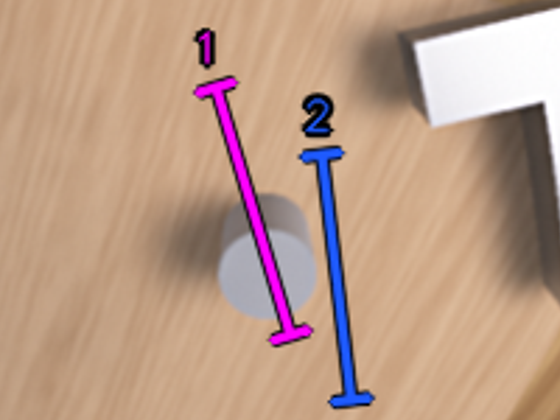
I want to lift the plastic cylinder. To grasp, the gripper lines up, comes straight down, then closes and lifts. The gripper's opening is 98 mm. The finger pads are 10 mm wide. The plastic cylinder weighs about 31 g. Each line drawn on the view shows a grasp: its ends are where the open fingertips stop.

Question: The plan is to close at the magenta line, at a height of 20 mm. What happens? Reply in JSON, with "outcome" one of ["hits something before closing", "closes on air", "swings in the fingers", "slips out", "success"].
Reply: {"outcome": "success"}
